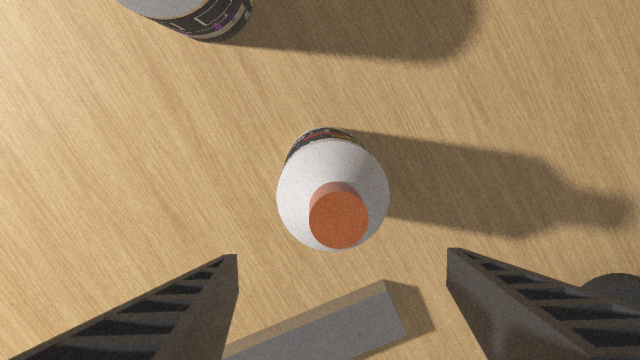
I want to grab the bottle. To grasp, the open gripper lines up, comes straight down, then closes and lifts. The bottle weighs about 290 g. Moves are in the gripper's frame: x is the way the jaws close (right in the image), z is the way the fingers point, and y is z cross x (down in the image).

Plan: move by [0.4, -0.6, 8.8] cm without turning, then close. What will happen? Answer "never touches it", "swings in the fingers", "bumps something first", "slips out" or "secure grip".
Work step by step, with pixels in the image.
Open fingertips: [271, 194] and [404, 191]
Their height above the table: 13.3 cm
Way in: clear.
The fingers overlap it by 2.5 cm from their tips.
Width at the pads: 2.7 cm
Once gripped, the pads press on it head-on.
Weight: about 290 g
Center of mass: [329, 181], 0.8 cm horizontally from the middle of where it's gripped
The pads can hold that.
Answer: secure grip

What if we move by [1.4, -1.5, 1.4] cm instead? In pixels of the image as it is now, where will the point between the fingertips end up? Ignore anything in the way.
[379, 214]

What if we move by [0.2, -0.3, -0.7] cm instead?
[351, 269]

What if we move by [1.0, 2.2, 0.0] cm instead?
[373, 331]

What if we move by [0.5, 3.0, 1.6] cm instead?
[353, 328]

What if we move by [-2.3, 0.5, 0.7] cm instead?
[276, 277]

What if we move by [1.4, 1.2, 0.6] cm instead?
[382, 295]

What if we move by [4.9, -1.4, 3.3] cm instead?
[460, 200]

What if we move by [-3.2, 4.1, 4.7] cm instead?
[265, 317]
